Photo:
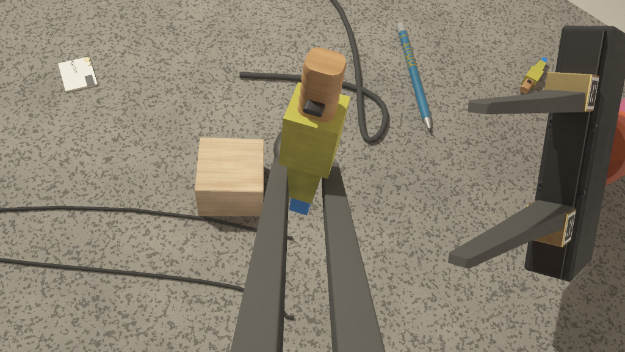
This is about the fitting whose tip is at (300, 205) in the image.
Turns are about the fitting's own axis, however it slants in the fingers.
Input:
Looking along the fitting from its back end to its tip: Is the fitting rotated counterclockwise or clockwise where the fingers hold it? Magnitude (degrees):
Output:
Clockwise, 17 degrees

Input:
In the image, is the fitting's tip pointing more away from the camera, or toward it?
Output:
Away
